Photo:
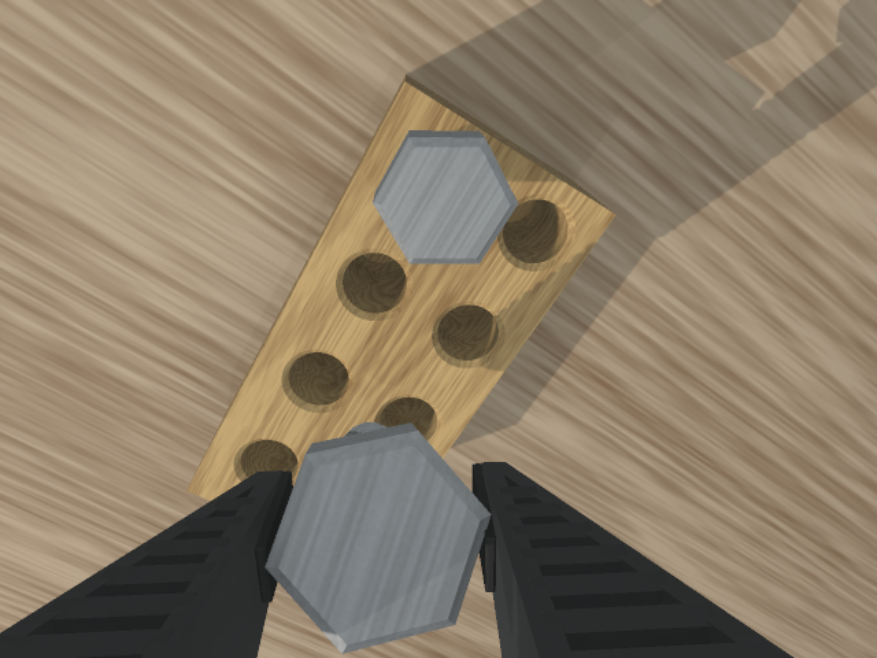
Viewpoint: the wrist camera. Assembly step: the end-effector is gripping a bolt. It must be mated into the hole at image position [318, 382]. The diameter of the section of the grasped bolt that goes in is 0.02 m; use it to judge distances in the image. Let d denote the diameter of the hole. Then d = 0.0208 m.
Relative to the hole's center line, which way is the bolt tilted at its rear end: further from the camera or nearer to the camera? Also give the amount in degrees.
nearer, 28°
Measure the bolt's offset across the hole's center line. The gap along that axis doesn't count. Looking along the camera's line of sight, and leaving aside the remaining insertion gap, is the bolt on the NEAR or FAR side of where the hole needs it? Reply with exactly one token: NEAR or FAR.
FAR
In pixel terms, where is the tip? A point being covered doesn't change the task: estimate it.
(369, 454)
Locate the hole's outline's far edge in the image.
(314, 407)
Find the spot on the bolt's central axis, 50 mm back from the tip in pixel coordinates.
(374, 487)
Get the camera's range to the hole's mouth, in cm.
21.8 cm
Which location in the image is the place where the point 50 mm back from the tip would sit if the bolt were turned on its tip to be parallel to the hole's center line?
(357, 583)
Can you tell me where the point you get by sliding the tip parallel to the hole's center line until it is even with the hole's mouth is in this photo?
(375, 400)
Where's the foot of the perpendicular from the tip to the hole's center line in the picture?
(304, 433)
